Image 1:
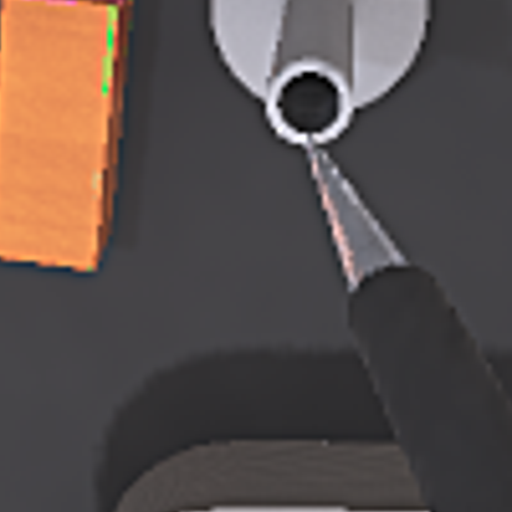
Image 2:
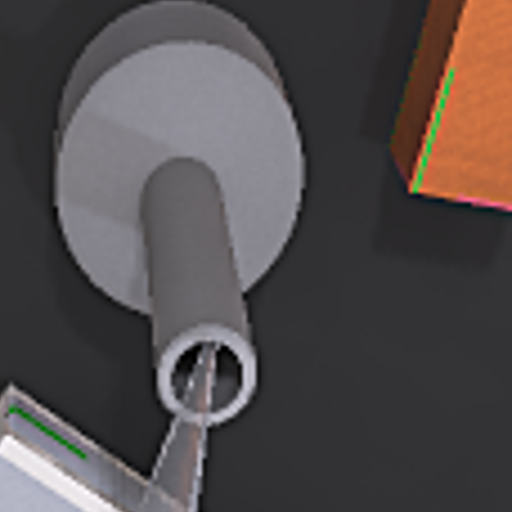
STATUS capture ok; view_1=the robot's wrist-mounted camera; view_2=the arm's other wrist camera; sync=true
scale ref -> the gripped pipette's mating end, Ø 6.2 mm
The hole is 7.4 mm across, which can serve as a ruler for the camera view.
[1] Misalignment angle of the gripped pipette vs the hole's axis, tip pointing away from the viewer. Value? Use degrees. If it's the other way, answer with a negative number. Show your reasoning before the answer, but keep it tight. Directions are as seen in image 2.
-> Tip at [211, 344]
30 mm back along its center line: [176, 478]
If it were straight, that would be at [234, 489]
The difference has a component of 20.0 px toward the viewer
At about 11.14 px/mm, that's 20.0 / 11.14 = 1.8 mm
Its tail end leans asin(1.8 / 30) = 3° that way, so its tip points away from the viewer
Answer: 3
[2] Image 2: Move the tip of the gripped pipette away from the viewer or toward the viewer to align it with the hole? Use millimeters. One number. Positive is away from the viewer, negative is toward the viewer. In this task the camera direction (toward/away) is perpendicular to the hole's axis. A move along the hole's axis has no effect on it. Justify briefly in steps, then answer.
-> Image 2: tip at [211, 344], hole at [207, 378]
Image 1: tip at [310, 141], hole at [309, 103]
Let g be the gap along the axis, d the offset away from image 2's camera, and s the offset to the right in image 2
s ≈ 0.9 mm
In image 2 it looks -3.0 mm out along the axis: 0.4 g + 0.92 d - 0.01 s = -3.0
In image 1 it looks 4.4 mm out along the axis: 0.24 g - 0.91 d + 0.33 s = 4.4
Solving: g = 1.8 mm, d = -4.0 mm
Answer: 4.0
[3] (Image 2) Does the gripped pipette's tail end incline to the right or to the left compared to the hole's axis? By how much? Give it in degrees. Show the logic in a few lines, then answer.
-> Tip at [211, 344]
30 mm back along its center line: [176, 478]
If it were straight, that would be at [234, 489]
The difference has a component of 55.4 px to the left
At about 11.88 px/mm, that's 55.4 / 11.88 = 4.7 mm
Its tail end leans asin(4.7 / 30) = 9° that way, so its tip points to the right
Answer: Left, 9°
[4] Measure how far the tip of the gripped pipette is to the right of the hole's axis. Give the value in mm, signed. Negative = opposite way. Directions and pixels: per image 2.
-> 0.9
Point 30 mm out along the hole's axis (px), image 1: [302, 176]
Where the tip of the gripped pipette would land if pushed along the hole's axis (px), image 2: [210, 337]
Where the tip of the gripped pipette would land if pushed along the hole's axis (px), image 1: [310, 137]
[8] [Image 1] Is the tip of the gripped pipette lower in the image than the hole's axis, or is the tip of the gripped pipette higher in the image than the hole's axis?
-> Lower
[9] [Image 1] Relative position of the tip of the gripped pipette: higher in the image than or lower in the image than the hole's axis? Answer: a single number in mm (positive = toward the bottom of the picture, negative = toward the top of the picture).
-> 4.1
